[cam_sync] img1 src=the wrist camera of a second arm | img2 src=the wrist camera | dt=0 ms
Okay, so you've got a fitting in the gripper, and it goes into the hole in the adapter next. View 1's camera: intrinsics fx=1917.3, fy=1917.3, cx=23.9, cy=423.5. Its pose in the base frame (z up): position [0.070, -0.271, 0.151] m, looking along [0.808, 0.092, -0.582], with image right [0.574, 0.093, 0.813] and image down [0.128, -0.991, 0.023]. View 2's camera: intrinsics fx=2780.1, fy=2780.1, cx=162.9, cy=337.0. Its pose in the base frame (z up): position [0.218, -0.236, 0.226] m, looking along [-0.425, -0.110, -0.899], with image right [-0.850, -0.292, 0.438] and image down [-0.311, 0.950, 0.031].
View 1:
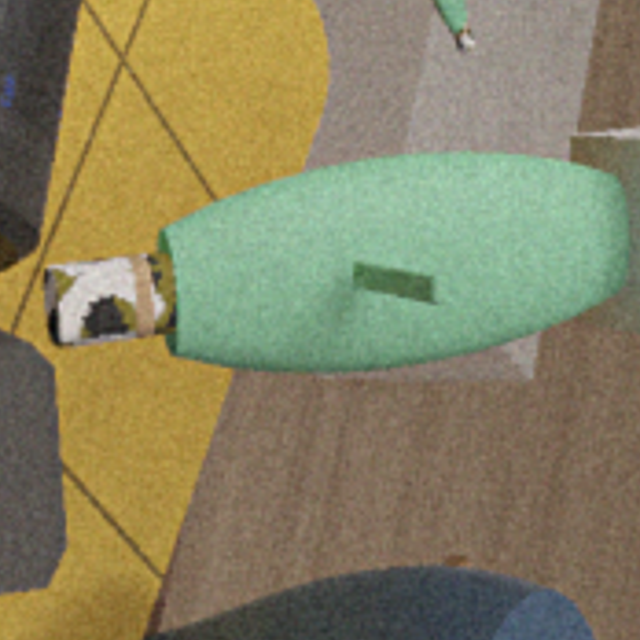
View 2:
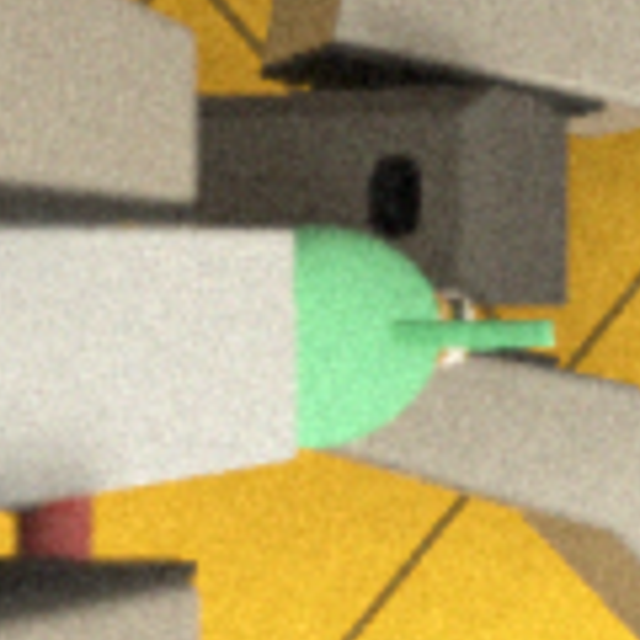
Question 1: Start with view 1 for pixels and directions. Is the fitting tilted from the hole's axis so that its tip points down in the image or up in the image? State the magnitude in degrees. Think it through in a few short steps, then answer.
Tip at x=51, y=307
30 mm back along its center line: x=612, y=234
If it were straight, that would be at x=625, y=248
The difference has a component of 16.7 px up in the image
At about 19.78 px/mm, that's 16.7 / 19.78 = 0.8 mm
Its rear end leans asin(0.8 / 30) = 2° that way, so its tip points down in the image
=> down, 2°
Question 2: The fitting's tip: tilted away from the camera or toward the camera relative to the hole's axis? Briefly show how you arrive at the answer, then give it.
Tip at x=51, y=307
30 mm back along its center line: x=612, y=234
If it were straight, that would be at x=625, y=248
The difference has a component of 11.0 px away from the camera
At about 10.67 px/mm, that's 11.0 / 10.67 = 1.0 mm
Its rear end leans asin(1.0 / 30) = 2° that way, so its tip points toward the camera
=> toward
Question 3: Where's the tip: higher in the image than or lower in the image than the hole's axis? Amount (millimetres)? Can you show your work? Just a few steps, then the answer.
Tip at x=51, y=307, hole at x=41, y=443
Gap along the axis ≈ 0.2 mm
Pushed straight in, it lands at x=48, y=308
Its miss has a component of 133.7 px up in the image
Scale that way ≈ 20.88 px/mm
Offset = 133.7 / 20.88 = 6.4 mm
=> higher, 6.4 mm
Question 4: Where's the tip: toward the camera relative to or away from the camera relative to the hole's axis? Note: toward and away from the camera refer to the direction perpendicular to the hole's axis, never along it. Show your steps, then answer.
View 1: tip at x=51, y=307, hole at x=41, y=443
View 2: tip at x=450, y=327, hole at x=394, y=196
Let g be the gap along the axis, d the offset away from view 1's camera, and s the offset downward in view 1
s ≈ -6.4 mm
In view 1 it looks 1.2 mm out along the axis: 0.97 g - 0.24 d - 0.01 s = 1.2
In view 2 it looks -3.8 mm out along the axis: 0.32 g + 0.95 d - 0.03 s = -3.8
Solving: g = 0.1 mm, d = -4.2 mm
=> toward
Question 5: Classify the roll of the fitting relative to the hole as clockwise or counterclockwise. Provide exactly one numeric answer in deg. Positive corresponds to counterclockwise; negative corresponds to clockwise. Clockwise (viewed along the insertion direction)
1
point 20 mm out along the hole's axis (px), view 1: x=417, y=398
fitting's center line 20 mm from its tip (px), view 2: x=304, y=338
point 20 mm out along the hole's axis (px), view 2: x=257, y=179
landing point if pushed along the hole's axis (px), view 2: x=451, y=327
